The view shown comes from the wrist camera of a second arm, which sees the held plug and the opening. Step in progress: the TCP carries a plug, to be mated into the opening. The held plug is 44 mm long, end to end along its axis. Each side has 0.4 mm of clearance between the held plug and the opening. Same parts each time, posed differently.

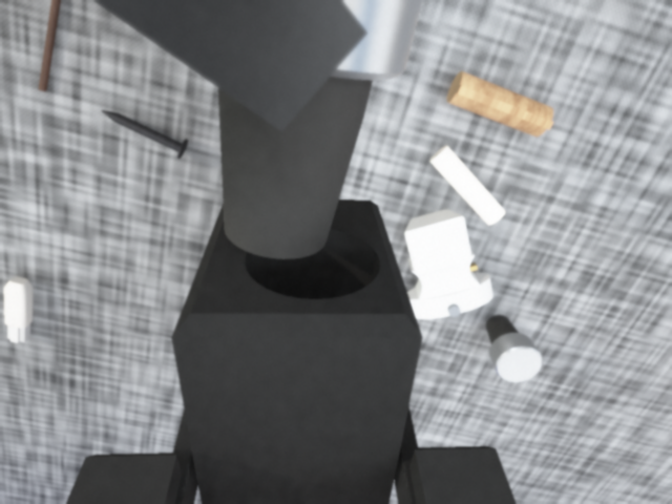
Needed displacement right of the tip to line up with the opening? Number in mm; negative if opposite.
6.1
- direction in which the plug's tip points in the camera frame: [-0.18, 0.85, 0.50]

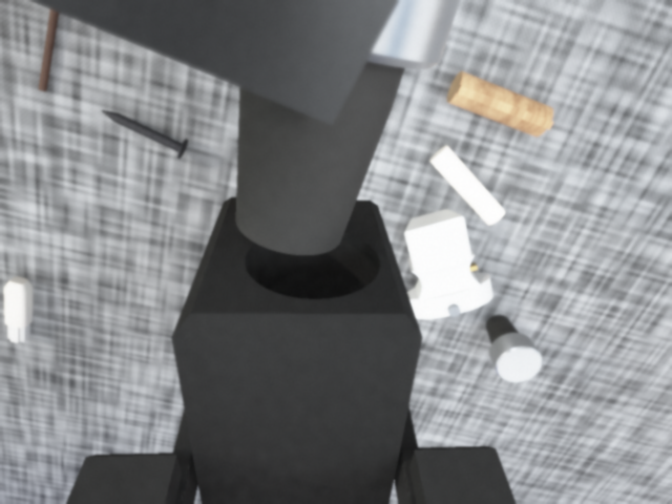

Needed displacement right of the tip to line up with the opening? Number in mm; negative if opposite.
3.8
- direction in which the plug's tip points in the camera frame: [-0.23, 0.84, 0.50]

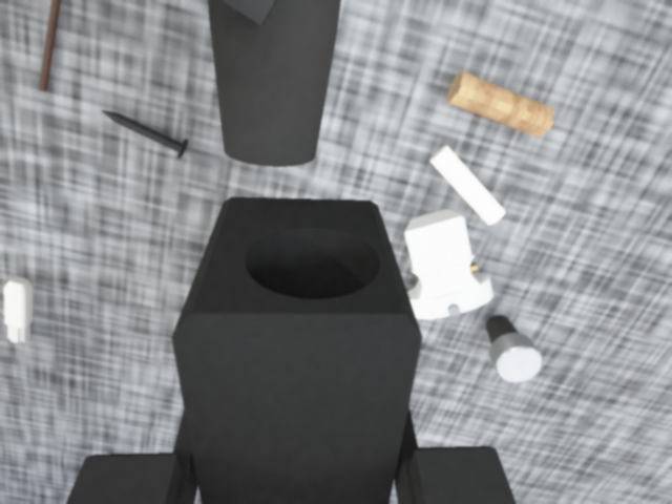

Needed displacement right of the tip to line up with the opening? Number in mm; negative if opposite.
7.4
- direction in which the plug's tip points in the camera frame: [-0.10, 0.87, 0.48]

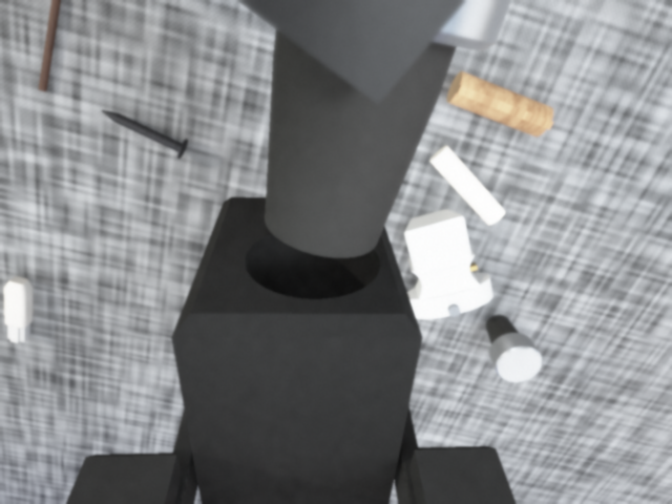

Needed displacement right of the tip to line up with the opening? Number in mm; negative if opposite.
-1.2
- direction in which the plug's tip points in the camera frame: [-0.22, 0.84, 0.50]

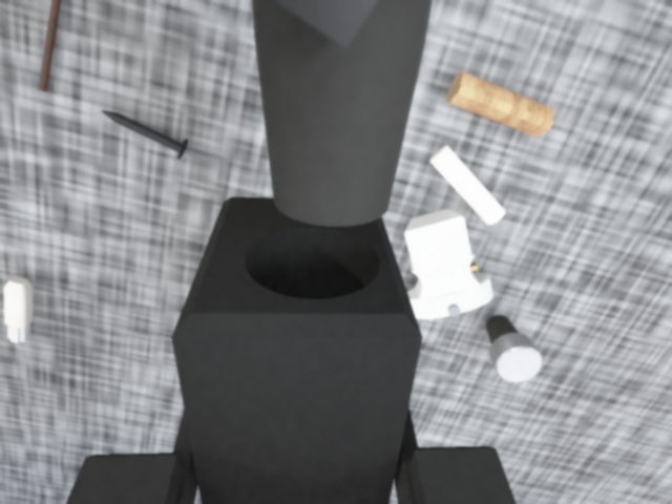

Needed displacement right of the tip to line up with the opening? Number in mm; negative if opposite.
-2.5
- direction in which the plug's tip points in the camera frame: [-0.05, 0.86, 0.51]

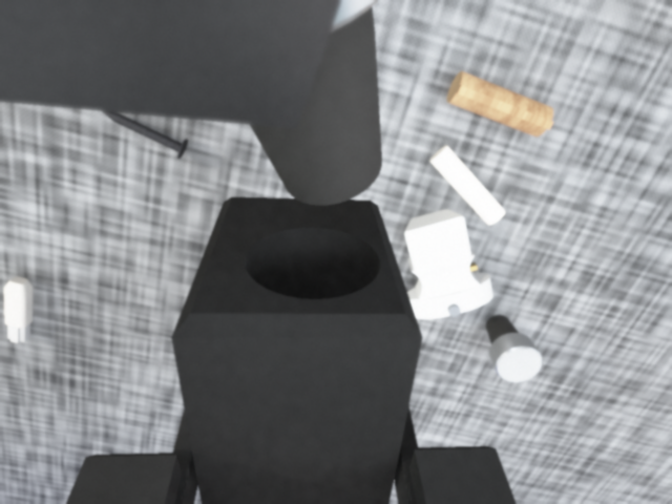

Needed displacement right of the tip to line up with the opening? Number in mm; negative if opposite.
-2.5
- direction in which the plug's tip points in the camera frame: [0.21, 0.60, 0.77]

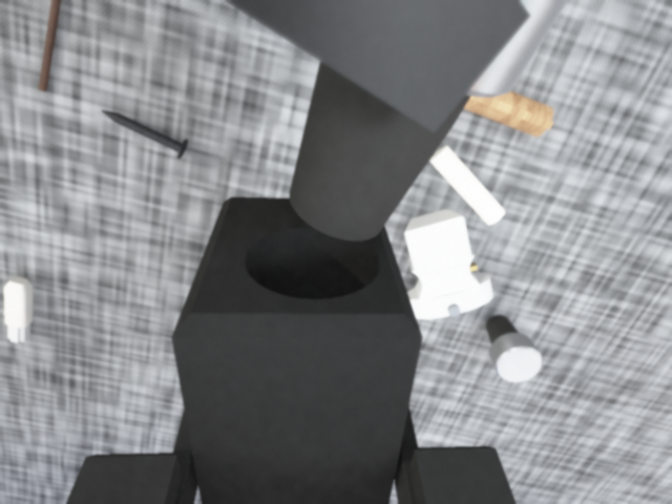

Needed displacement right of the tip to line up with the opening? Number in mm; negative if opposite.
-3.6
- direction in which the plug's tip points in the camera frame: [-0.34, 0.71, 0.61]
